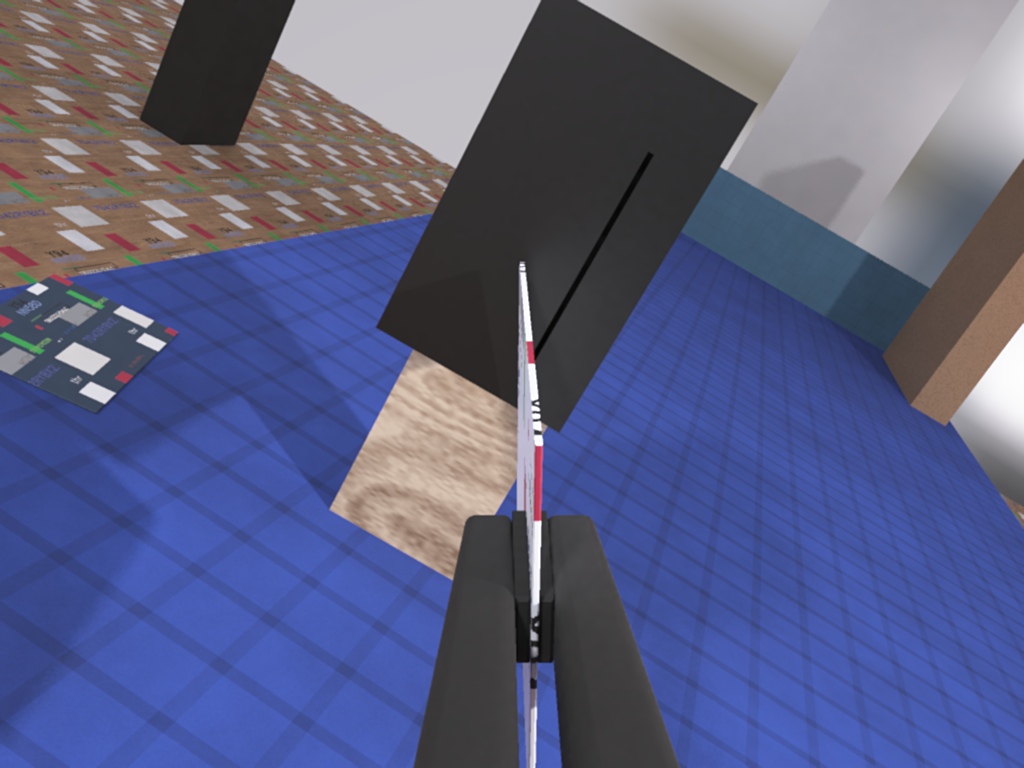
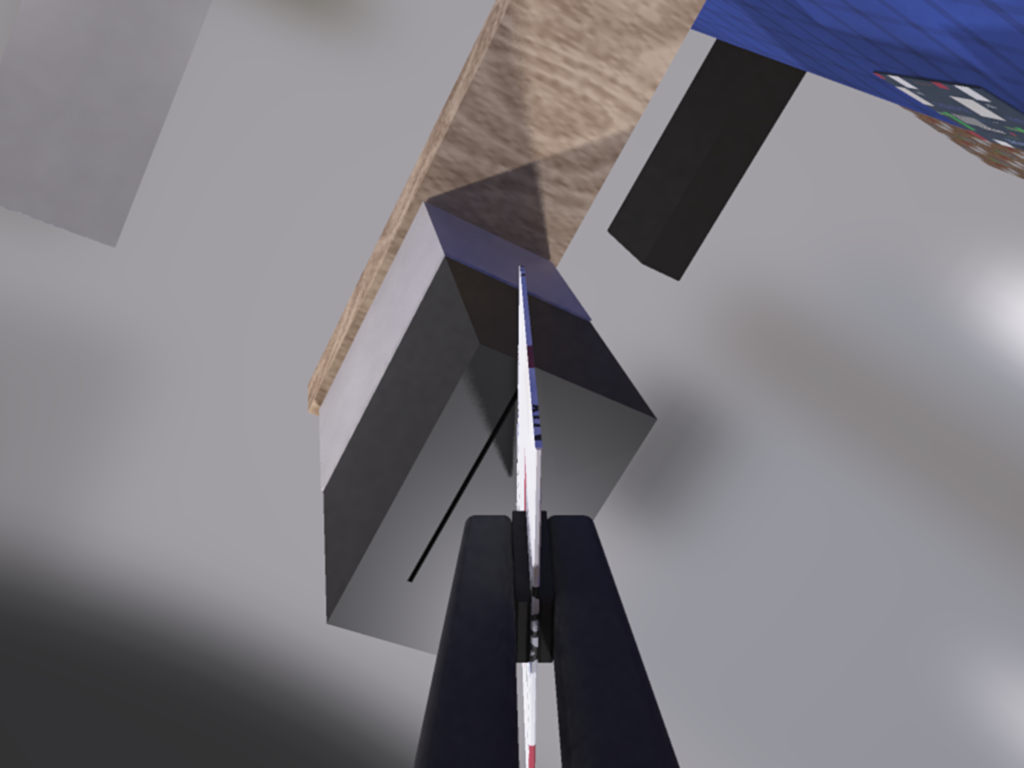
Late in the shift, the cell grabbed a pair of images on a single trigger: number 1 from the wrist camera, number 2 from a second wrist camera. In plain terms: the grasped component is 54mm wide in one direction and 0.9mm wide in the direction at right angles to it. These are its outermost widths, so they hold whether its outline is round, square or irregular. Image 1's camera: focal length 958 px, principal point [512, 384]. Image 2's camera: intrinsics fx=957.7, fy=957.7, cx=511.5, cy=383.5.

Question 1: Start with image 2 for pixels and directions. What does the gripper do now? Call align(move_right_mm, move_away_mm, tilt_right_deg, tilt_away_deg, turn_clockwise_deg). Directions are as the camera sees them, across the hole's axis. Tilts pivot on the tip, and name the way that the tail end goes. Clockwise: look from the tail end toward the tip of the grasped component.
align(-18.5, 19.9, 8, 8, 28)
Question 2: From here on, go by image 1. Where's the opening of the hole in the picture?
[582, 273]
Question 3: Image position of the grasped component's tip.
[520, 387]
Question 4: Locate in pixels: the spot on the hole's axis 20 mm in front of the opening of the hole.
[572, 291]
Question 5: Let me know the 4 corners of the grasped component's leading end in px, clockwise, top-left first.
[519, 269], [524, 269], [520, 496], [516, 496]
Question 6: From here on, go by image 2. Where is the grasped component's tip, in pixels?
[520, 390]
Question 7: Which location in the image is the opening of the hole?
[463, 488]
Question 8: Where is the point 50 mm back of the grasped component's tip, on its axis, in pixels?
[526, 504]
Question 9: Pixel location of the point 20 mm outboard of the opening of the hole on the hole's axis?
[477, 540]
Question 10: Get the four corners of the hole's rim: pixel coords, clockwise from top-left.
[516, 389], [521, 391], [413, 579], [408, 577]
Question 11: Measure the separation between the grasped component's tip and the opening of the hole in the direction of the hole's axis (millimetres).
2 mm
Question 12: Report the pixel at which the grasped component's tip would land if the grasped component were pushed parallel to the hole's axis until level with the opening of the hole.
[518, 385]
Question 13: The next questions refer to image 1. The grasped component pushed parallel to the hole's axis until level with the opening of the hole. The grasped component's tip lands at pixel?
[522, 384]
